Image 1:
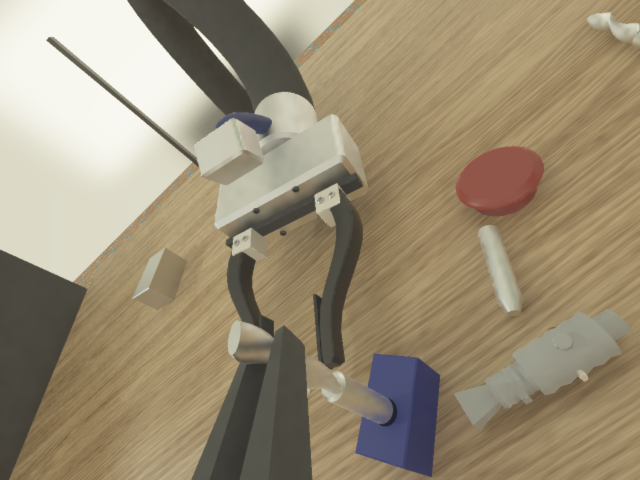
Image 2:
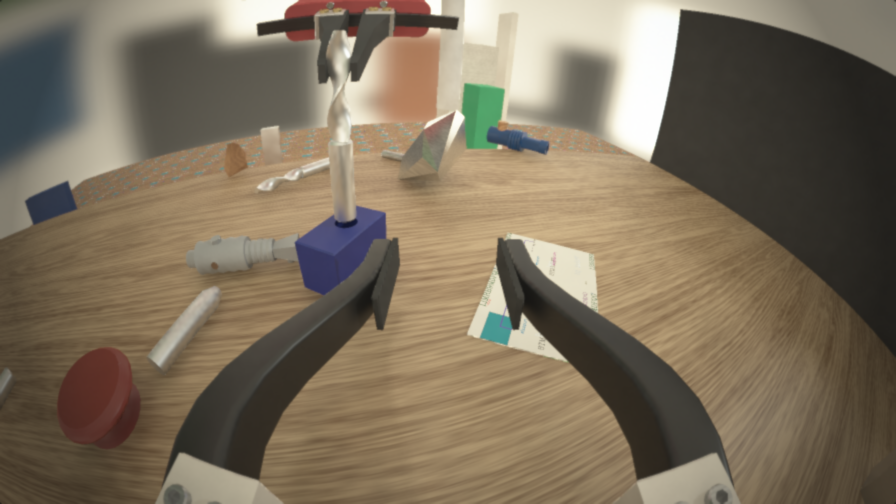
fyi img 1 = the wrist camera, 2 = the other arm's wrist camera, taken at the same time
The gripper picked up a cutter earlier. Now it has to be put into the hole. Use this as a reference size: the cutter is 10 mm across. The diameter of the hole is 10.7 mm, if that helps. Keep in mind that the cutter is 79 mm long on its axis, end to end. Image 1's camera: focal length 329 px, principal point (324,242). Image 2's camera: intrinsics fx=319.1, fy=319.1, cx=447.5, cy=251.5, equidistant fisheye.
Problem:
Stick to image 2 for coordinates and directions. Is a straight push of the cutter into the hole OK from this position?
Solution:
Yes. It's lined up and straight, so guide it straight in.
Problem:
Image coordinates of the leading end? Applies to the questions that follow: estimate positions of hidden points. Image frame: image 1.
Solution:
(382,410)
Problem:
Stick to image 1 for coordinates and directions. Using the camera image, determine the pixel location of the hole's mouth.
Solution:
(385,411)
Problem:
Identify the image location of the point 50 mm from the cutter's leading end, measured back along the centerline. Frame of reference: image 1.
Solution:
(304,371)
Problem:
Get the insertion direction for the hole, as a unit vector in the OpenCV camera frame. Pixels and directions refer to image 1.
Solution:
[0.59, 0.54, 0.59]
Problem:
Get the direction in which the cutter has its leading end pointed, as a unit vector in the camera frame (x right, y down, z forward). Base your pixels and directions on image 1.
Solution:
[0.59, 0.54, 0.59]
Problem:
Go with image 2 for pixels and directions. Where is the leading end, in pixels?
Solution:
(345,218)
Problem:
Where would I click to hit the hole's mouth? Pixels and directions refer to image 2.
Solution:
(346,222)
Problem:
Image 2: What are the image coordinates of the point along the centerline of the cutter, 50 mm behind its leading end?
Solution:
(339,104)
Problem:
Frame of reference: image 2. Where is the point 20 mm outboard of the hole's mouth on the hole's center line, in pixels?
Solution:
(342,180)
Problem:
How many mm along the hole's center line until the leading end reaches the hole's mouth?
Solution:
2.2 mm
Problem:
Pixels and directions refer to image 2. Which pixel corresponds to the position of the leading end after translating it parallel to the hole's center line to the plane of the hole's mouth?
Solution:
(346,222)
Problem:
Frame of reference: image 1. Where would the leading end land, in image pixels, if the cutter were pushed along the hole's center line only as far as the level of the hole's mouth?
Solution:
(385,411)
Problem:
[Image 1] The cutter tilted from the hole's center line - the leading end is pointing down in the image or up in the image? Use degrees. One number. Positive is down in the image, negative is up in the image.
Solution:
0
